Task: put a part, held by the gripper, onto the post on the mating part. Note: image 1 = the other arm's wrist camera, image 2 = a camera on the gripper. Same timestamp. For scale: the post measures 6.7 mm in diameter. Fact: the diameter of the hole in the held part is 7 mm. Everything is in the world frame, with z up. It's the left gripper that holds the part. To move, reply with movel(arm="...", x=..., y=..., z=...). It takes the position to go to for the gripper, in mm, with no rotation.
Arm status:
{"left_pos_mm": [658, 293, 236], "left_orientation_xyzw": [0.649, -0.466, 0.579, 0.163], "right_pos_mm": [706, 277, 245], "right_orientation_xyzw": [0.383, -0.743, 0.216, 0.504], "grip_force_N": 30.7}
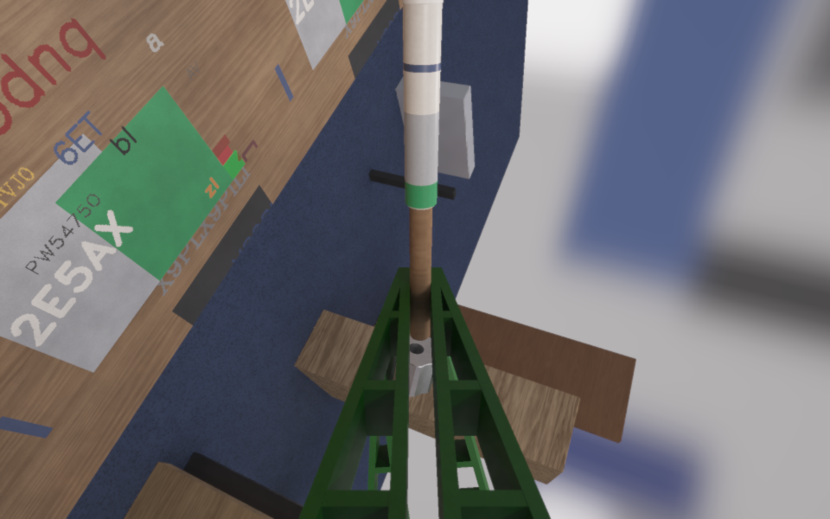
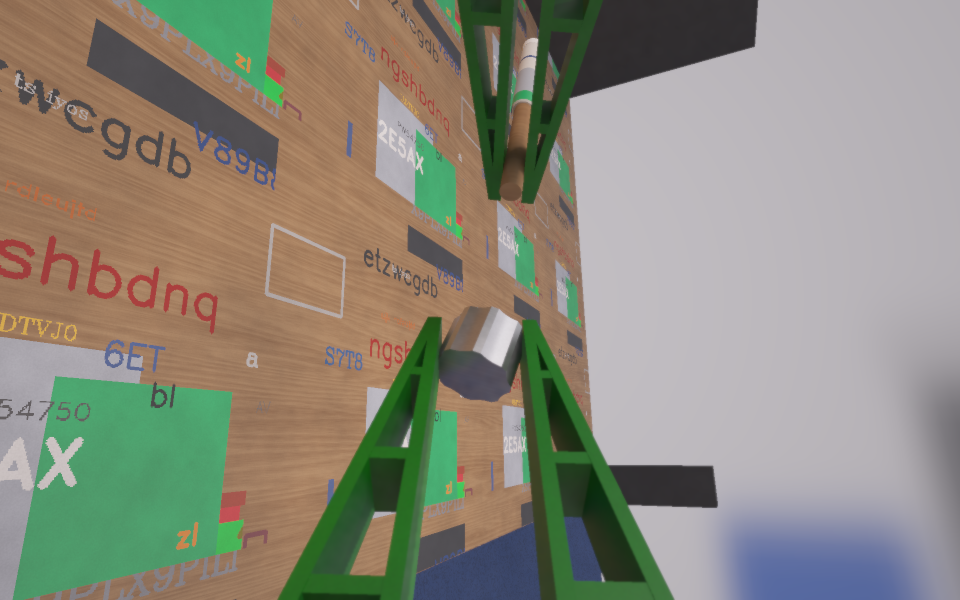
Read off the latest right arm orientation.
[0.383, -0.743, 0.216, 0.504]
